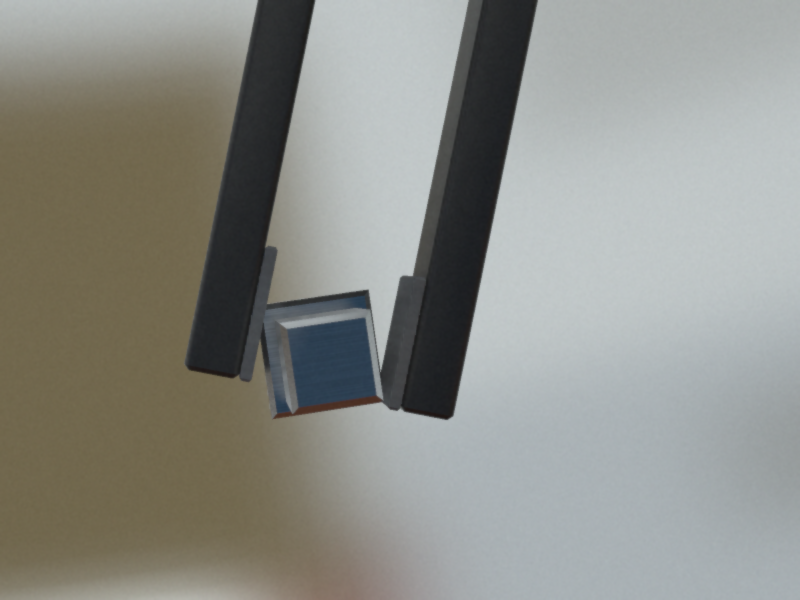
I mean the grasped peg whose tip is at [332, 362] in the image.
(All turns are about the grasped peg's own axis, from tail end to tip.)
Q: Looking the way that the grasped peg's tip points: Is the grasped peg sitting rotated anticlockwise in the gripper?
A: no
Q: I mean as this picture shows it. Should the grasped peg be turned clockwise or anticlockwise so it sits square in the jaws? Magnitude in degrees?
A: clockwise, 20°
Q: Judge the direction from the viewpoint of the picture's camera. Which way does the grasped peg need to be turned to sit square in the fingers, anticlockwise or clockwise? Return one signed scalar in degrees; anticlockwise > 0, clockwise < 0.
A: -20
